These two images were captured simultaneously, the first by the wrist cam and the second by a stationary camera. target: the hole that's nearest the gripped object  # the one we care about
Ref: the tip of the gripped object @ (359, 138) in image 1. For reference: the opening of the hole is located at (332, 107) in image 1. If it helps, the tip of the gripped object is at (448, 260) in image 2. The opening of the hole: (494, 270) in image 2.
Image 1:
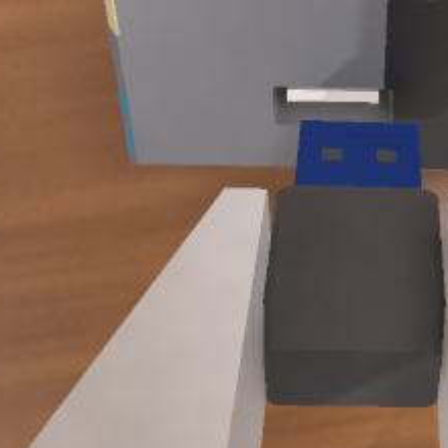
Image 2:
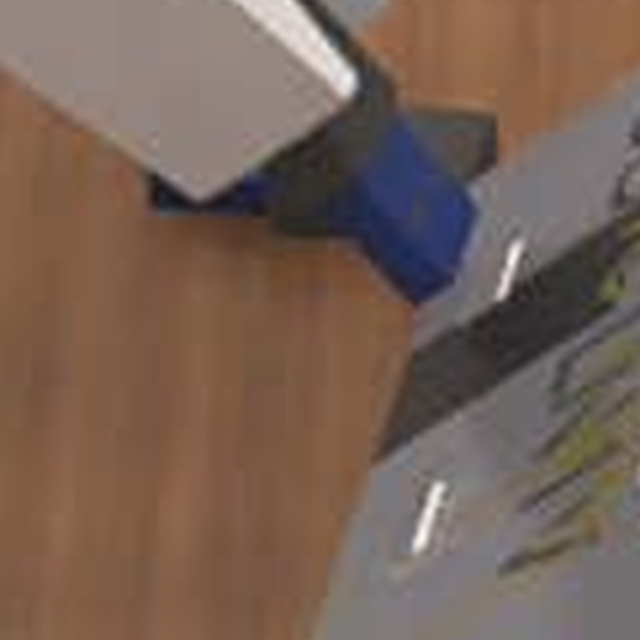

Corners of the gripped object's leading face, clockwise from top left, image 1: (300, 118), (418, 122), (416, 157), (301, 153)
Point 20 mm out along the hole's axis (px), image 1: (328, 236)
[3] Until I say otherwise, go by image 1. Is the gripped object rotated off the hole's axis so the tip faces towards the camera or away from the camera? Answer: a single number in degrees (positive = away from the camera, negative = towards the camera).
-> 0
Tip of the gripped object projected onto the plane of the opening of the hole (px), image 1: (359, 115)
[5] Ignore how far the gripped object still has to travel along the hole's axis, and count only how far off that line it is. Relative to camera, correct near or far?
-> Near
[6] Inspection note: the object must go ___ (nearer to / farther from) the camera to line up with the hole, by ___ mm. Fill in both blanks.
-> Nearer to, 1 mm
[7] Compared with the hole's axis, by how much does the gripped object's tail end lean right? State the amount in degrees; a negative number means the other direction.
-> -1
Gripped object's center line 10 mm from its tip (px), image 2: (368, 172)
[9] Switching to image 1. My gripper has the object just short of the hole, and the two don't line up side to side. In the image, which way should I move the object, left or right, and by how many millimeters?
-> Left, 3 mm
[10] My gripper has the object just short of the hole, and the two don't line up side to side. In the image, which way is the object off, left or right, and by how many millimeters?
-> Right, 3 mm
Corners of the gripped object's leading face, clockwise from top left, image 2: (442, 236), (482, 209), (454, 284), (412, 312)
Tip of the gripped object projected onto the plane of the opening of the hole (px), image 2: (480, 294)
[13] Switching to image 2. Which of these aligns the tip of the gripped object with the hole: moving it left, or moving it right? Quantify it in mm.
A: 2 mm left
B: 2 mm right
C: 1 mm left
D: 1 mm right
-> B
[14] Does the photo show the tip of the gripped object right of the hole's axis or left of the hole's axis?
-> Left
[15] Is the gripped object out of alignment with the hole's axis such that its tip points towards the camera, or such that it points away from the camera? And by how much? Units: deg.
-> Towards, 1°
